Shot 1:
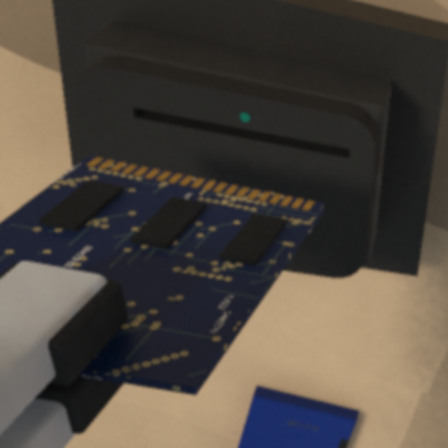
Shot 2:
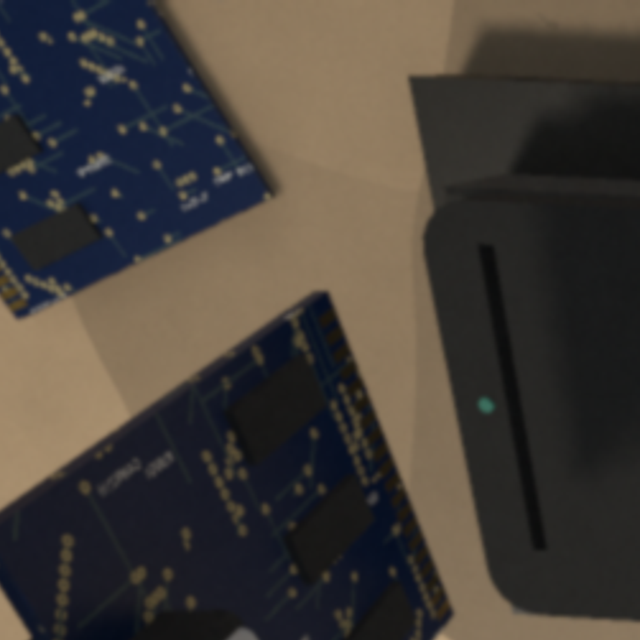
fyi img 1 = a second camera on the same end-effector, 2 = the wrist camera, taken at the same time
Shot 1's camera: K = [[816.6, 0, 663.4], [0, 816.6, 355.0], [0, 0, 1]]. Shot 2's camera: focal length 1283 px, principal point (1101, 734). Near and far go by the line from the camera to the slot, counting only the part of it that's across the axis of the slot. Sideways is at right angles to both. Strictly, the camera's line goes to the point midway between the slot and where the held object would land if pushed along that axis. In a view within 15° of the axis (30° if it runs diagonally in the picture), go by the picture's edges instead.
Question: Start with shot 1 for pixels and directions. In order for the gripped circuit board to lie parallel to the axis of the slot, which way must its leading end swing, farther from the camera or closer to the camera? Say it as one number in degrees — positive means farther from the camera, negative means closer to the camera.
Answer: +7

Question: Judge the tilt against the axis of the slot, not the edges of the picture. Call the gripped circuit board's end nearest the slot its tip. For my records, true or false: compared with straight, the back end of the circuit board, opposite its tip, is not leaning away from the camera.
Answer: False

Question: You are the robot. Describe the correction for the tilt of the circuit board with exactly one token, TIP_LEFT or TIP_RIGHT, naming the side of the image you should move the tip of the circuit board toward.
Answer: TIP_LEFT

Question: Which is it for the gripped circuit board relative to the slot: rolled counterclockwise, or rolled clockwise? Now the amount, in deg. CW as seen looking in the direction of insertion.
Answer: Counterclockwise, 3°

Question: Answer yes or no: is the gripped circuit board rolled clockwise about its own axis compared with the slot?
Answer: No

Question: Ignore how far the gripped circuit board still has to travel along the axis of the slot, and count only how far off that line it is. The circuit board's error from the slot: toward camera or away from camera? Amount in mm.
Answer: Toward camera, 1.5 mm.

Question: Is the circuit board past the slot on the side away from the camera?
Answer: No
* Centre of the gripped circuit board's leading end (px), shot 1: (210, 183)
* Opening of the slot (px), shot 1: (245, 133)
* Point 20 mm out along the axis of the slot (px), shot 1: (222, 172)
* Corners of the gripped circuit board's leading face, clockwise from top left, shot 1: (91, 155), (323, 202), (324, 209), (92, 162)
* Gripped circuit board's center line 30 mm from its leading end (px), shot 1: (128, 266)
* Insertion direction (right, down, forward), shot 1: [-0.17, -0.59, 0.79]
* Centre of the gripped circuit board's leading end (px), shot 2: (390, 465)
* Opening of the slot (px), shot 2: (514, 406)
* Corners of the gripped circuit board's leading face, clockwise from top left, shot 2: (315, 291), (329, 291), (454, 611), (442, 611)
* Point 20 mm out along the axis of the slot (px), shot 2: (441, 445)
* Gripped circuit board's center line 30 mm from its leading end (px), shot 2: (262, 596)
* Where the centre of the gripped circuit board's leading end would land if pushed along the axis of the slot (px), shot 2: (502, 405)
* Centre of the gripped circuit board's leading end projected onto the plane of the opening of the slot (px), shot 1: (245, 126)
